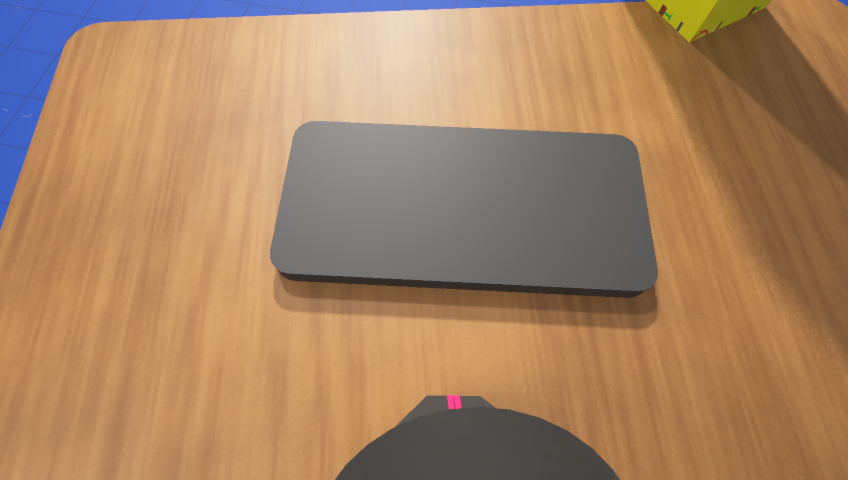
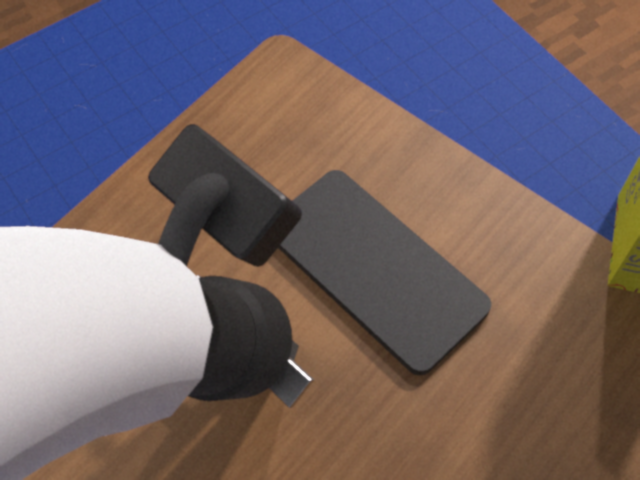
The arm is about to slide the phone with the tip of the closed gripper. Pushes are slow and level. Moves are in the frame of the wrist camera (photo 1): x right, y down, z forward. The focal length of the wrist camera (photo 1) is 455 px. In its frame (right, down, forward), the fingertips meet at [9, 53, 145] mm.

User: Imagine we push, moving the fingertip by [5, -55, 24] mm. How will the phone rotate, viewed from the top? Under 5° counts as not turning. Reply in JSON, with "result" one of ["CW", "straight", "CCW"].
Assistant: {"result": "straight"}

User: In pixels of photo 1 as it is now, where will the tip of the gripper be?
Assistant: [461, 236]

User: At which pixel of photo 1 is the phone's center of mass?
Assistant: [462, 204]

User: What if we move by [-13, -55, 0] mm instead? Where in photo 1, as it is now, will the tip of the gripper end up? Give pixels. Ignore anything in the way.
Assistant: [411, 233]
